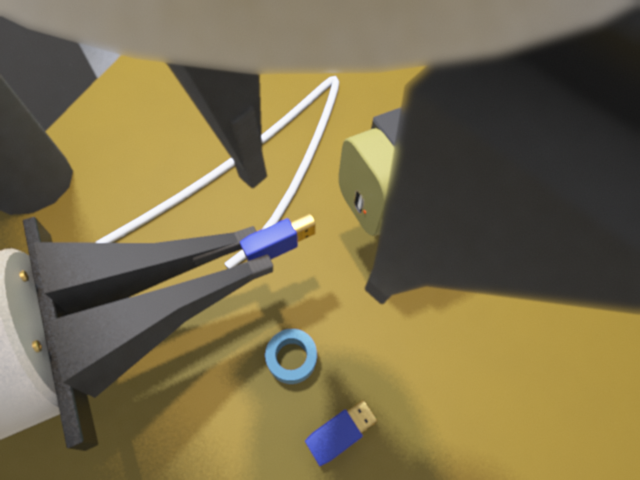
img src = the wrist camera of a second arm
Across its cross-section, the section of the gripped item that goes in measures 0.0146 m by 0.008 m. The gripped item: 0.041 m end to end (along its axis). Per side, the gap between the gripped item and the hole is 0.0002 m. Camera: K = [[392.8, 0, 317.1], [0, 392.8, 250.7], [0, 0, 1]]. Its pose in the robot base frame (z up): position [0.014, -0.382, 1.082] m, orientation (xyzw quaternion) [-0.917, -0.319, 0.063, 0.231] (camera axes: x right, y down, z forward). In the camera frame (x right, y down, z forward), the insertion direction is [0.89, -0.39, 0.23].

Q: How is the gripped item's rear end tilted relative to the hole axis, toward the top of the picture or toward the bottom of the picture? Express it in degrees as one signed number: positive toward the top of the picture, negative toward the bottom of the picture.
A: -2.1

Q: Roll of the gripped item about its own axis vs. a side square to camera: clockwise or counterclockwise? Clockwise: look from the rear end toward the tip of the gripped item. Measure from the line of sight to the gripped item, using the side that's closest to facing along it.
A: counterclockwise

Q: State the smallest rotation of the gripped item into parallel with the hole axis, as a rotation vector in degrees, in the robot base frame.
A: [-1, 1, -2]

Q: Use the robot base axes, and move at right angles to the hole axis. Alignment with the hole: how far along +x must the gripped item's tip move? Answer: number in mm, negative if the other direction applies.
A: 0

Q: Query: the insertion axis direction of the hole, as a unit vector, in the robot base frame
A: [0.43, 0.90, 0.00]

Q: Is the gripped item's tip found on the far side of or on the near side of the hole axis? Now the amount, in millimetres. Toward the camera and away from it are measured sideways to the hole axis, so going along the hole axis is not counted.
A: 2 mm to the far side

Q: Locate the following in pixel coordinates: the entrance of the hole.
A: [358, 202]

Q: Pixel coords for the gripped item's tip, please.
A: [312, 224]

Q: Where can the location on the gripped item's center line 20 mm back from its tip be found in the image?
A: [280, 238]

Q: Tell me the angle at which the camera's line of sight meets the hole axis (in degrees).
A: 68.2

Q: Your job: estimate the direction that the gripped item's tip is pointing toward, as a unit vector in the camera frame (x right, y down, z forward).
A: [0.88, -0.42, 0.22]

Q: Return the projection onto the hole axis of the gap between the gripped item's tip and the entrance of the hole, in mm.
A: 29

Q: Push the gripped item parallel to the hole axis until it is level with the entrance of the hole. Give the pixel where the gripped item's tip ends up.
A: [358, 205]
